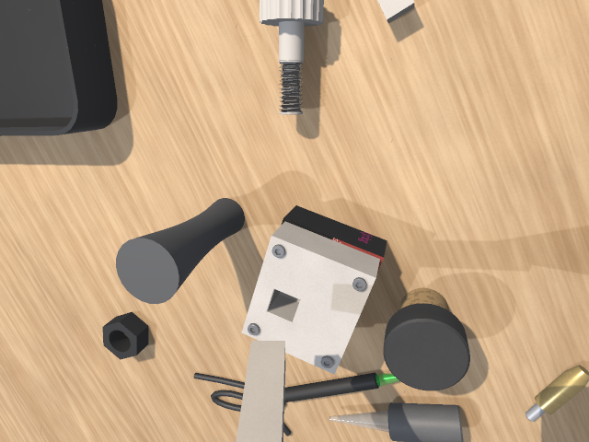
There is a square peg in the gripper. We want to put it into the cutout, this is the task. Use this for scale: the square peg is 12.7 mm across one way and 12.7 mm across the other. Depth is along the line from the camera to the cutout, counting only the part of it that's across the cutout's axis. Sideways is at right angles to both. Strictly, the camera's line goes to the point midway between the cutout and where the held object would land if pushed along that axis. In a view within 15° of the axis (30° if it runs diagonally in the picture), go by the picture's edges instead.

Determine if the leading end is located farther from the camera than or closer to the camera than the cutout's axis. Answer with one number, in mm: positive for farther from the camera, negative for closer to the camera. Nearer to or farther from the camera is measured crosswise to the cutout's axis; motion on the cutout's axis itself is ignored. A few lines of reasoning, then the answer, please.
Leading end at (268, 354), cutout at (283, 306)
Gap along the axis ≈ 39.7 mm
Pushed straight in, it lands at (296, 304)
Its miss has a component of 8.6 px closer to the camera
Scale that way ≈ 1.81 px/mm
Offset = 8.6 / 1.81 = 4.8 mm
So: -4.8

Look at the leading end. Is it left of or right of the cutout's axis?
right

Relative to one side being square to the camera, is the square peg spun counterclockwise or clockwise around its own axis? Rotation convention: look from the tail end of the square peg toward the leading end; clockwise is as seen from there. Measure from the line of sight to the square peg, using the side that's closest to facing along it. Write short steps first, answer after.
Across its leading end, its midline runs from (252, 354) to (285, 354)
Square to the camera, that would run from (252, 352) to (285, 355)
So it's rolled about 5° counterclockwise
So: counterclockwise

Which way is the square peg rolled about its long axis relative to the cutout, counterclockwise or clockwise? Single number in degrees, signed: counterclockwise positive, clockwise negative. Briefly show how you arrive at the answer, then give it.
Across its leading end, its midline runs from (252, 354) to (285, 354)
Matched to the cutout, that would run from (252, 350) to (284, 358)
So it's rolled about 17° counterclockwise
So: +17

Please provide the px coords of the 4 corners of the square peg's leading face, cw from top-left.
(251, 340), (285, 340), (285, 367), (252, 367)

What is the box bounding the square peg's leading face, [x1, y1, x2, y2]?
[251, 340, 285, 367]

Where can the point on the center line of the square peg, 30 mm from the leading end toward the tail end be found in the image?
(263, 419)

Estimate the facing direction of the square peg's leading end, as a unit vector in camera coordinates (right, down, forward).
[0.00, -0.37, 0.93]

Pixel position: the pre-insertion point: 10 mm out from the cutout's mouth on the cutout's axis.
(276, 316)

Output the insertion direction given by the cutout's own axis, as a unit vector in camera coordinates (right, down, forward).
[0.27, -0.29, 0.92]

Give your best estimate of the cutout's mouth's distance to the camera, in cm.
20.3 cm

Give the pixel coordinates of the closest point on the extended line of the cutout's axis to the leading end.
(253, 356)
